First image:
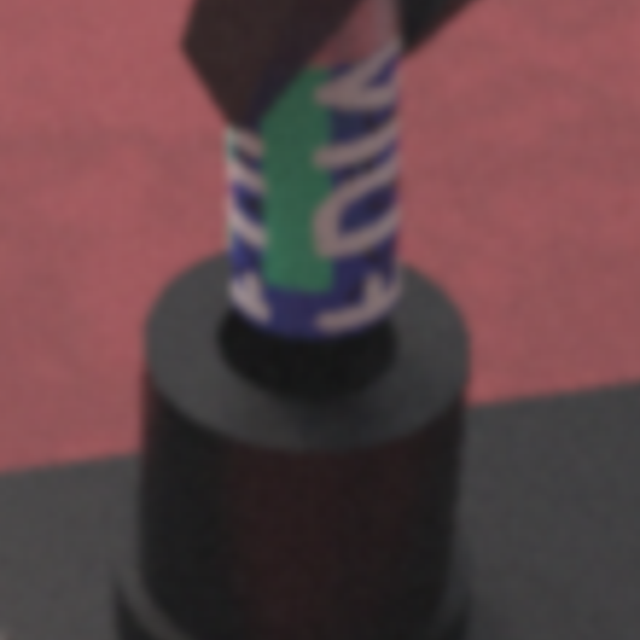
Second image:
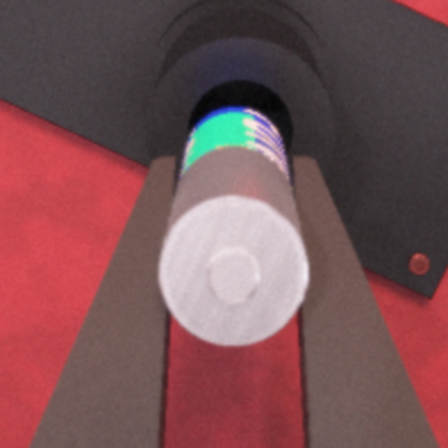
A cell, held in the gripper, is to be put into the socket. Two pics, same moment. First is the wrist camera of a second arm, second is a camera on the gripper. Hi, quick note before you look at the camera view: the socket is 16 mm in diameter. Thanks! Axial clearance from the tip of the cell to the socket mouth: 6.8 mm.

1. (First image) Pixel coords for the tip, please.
(316, 291)

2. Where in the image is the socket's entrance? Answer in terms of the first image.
(307, 339)

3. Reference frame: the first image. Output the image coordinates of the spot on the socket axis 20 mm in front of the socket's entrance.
(319, 153)

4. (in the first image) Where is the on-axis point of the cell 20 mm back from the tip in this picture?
(312, 89)

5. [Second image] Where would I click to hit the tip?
(235, 156)

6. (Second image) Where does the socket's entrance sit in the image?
(240, 131)

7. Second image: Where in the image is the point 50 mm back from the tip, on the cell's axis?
(233, 273)

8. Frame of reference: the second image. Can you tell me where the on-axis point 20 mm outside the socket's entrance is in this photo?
(241, 176)

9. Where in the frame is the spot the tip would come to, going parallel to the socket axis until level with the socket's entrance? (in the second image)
(235, 142)

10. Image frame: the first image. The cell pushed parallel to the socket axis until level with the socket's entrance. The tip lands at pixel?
(312, 352)

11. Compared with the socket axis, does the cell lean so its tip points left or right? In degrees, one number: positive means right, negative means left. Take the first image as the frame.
+4

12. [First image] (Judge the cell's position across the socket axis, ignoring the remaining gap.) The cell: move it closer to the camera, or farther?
Farther

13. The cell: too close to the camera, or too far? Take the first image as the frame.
Too close

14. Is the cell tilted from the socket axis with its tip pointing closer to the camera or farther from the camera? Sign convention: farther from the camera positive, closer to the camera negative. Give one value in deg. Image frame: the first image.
-4
